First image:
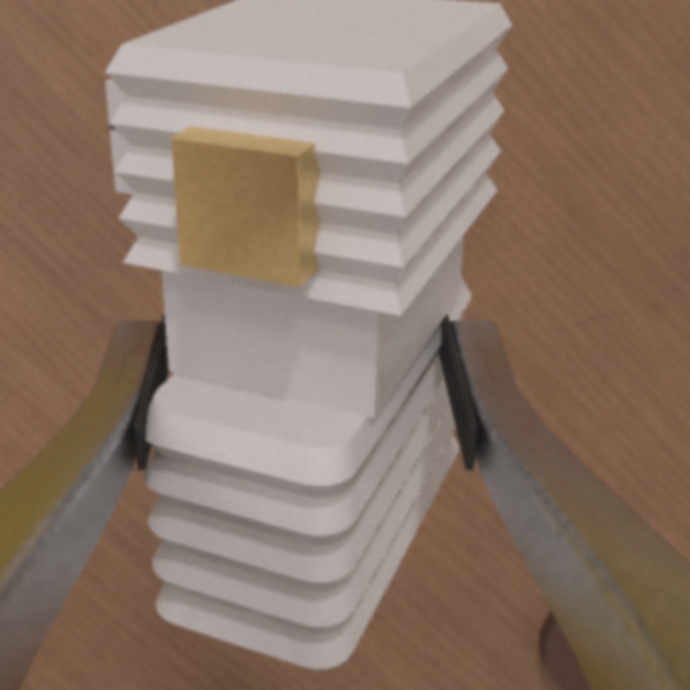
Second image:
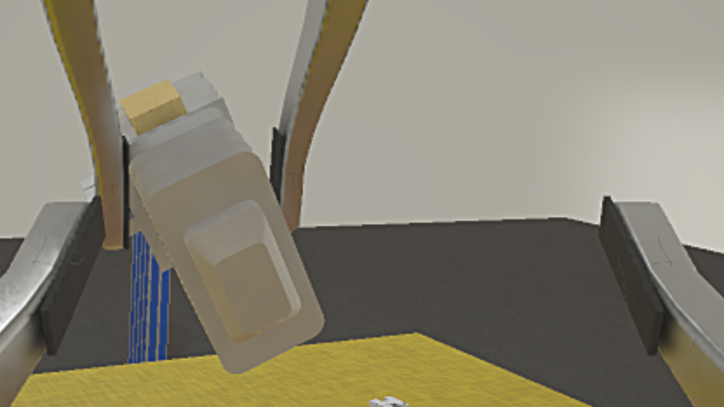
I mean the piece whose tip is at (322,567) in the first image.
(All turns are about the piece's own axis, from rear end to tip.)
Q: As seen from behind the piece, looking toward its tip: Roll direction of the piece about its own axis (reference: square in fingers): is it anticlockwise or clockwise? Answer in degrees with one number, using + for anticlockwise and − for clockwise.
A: -24

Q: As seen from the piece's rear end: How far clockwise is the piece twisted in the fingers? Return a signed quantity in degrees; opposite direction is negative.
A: +24

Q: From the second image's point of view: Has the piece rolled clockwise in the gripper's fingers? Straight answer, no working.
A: no
